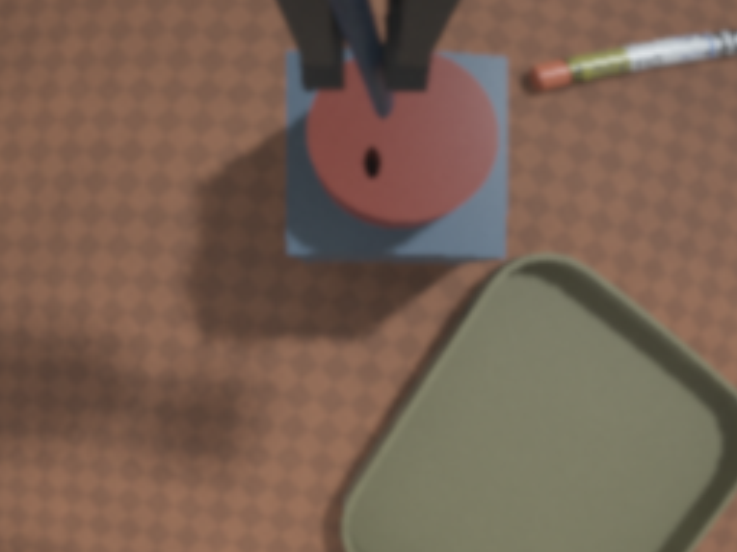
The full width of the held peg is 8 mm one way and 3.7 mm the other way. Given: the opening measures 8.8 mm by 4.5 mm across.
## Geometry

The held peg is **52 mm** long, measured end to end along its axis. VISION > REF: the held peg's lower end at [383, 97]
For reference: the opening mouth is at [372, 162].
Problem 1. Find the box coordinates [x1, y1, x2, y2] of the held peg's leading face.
[371, 75, 394, 119]
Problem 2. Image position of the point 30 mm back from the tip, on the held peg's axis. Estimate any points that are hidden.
[362, 32]
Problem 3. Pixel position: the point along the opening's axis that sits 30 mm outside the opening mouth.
[375, 140]
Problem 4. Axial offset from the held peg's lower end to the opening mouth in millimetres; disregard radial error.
Unclear from nearly end-on: roughly 55 to 75 mm. A look from the side would settle it.
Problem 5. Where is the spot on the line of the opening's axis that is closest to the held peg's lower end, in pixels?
[383, 96]
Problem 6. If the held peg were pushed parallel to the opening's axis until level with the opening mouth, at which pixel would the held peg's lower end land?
[372, 163]
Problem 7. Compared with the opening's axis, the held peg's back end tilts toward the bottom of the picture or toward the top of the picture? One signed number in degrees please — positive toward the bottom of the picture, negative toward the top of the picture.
-2
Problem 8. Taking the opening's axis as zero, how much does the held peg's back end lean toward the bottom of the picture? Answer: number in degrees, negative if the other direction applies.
-2
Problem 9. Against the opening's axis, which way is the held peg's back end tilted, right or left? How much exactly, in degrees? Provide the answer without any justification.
left, 7°
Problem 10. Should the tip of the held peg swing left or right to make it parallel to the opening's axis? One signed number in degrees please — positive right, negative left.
-7
